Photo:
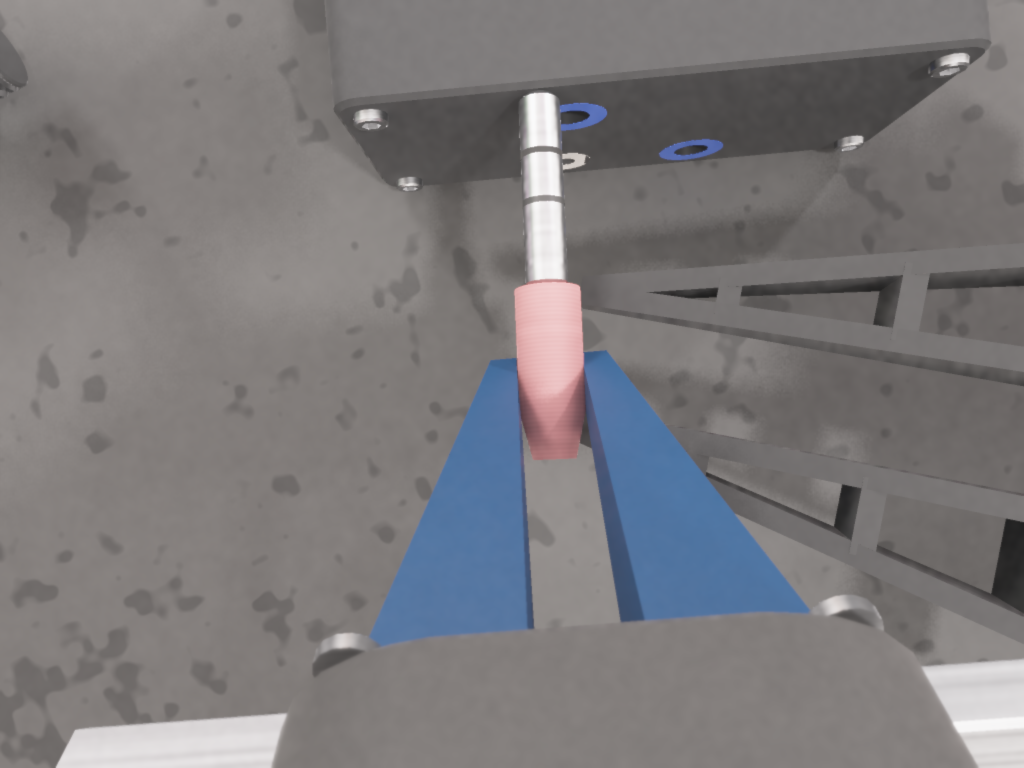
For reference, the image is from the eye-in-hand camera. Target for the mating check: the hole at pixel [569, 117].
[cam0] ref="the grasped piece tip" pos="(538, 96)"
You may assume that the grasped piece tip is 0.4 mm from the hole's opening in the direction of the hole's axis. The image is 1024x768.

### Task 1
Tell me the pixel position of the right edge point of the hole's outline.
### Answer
(589, 115)

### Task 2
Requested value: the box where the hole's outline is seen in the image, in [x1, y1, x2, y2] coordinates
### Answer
[550, 110, 589, 124]

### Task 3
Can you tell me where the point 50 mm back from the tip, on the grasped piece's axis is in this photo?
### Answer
(553, 423)

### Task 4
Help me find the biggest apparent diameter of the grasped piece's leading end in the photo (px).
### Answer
29 px

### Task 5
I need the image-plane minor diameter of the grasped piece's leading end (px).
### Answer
13 px

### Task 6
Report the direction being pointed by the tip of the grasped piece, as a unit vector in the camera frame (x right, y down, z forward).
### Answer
[-0.04, -0.99, 0.10]

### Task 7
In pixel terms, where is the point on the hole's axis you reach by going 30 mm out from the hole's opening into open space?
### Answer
(585, 295)

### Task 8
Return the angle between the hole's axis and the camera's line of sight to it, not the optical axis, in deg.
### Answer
71°

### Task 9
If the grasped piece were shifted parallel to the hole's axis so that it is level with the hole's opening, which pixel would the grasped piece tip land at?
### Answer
(538, 94)

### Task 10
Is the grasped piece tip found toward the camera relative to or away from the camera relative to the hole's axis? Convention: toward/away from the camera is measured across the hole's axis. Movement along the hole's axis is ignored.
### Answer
toward

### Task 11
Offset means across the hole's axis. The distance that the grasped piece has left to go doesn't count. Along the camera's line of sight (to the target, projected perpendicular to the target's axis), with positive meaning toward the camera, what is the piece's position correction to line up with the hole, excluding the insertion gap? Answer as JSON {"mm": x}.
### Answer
{"mm": -11.7}

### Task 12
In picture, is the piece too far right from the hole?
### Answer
No

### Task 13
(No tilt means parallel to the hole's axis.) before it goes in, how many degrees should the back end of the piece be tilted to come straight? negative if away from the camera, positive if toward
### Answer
-5°

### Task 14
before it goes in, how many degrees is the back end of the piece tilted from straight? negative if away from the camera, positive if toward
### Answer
+5°
